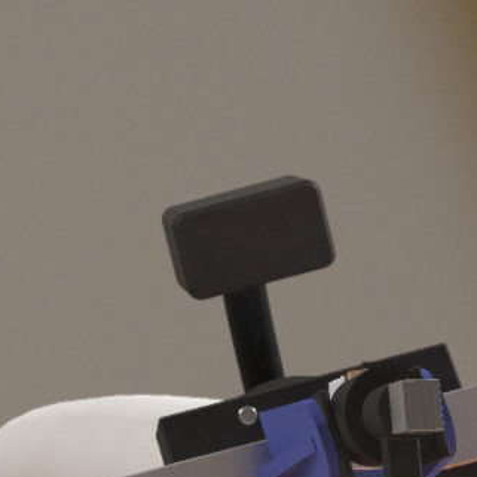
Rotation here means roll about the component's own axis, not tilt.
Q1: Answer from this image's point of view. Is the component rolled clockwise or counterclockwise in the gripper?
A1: clockwise
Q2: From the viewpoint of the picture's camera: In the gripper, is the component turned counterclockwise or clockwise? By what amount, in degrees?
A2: clockwise, 13.0°
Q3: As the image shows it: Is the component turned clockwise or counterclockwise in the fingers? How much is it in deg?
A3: clockwise, 13.0°
